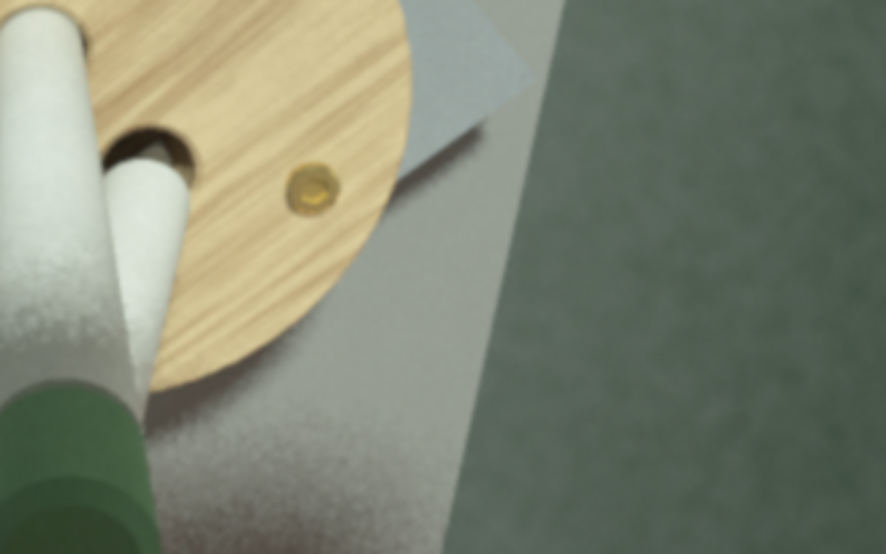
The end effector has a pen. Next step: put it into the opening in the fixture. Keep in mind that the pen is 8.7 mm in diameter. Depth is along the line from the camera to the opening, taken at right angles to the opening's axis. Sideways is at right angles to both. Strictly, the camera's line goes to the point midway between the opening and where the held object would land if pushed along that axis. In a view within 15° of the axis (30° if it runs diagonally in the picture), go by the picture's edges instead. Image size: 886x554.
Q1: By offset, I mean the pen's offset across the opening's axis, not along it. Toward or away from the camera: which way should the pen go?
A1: Away from the camera

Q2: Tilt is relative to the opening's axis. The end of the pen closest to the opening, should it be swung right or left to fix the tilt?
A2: It should be swung left.

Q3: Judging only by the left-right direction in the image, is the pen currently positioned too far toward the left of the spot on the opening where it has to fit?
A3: No

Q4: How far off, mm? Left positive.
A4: -2 mm

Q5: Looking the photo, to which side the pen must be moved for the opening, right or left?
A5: Left
